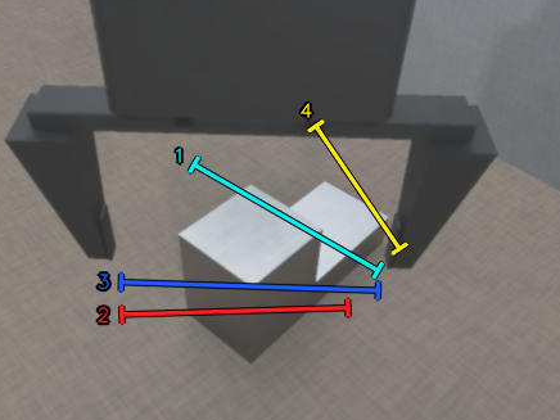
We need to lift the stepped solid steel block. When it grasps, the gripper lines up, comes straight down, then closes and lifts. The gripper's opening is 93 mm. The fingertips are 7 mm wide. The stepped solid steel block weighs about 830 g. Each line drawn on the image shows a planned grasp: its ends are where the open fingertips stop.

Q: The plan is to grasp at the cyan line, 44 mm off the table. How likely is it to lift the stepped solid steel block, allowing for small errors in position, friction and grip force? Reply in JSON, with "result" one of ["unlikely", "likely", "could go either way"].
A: {"result": "likely"}
